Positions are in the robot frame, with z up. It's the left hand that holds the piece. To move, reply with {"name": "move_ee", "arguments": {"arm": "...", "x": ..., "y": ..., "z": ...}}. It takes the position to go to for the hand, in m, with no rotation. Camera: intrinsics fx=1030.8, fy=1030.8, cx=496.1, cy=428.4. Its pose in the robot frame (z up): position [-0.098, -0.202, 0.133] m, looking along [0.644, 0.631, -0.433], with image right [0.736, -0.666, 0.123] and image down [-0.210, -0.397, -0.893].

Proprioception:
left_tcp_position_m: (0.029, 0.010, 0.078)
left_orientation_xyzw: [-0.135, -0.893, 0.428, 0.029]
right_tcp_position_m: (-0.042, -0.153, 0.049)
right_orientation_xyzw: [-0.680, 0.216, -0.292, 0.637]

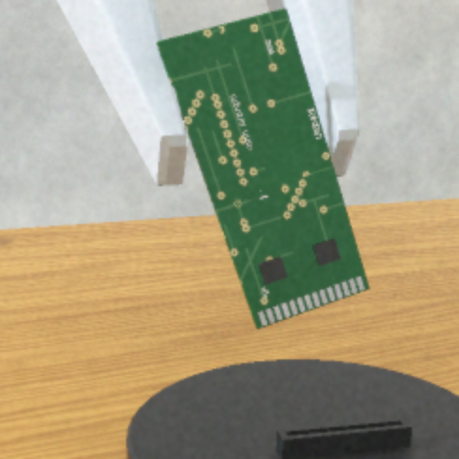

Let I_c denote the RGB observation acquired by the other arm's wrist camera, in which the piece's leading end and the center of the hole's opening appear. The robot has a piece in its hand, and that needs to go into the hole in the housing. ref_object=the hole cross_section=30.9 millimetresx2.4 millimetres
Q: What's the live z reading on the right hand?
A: 0.049 m
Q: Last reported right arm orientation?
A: [-0.680, 0.216, -0.292, 0.637]
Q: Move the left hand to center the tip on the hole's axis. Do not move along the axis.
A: {"name": "move_ee", "arguments": {"arm": "left", "x": 0.032, "y": -0.003, "z": 0.078}}
